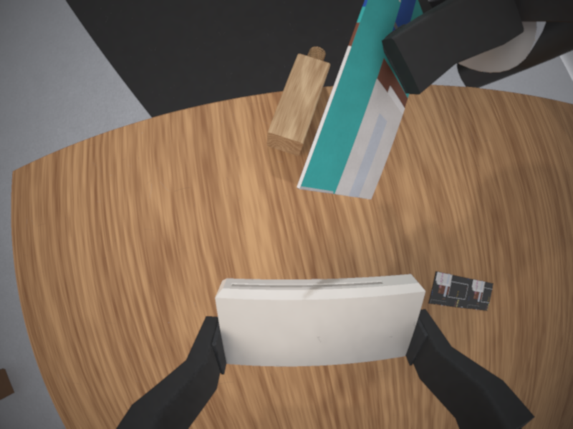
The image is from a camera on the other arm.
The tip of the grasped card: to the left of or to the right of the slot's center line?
Right
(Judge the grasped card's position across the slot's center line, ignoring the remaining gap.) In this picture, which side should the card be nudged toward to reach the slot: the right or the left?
It should be nudged toward the left.
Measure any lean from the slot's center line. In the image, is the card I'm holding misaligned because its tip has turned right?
No
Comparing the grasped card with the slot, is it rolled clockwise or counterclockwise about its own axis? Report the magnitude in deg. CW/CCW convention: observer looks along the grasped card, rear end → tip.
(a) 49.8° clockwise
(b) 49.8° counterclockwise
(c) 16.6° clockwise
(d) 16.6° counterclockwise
b
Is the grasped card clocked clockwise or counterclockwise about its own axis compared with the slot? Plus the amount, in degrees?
Counterclockwise, 49.8°
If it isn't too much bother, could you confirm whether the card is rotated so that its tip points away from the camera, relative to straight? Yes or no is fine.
No
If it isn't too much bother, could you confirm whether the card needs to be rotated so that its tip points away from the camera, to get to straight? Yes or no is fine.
Yes
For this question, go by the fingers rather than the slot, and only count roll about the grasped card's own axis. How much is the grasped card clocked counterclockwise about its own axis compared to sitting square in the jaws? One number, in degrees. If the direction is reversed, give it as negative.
+29.1
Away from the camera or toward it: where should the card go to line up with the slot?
Toward it
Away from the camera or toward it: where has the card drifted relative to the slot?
Away from it
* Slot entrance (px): (308, 285)
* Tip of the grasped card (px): (343, 195)
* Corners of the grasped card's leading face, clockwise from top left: (299, 188), (368, 198), (369, 199), (302, 189)
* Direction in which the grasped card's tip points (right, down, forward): [-0.33, 0.91, 0.23]
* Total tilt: 19.5°
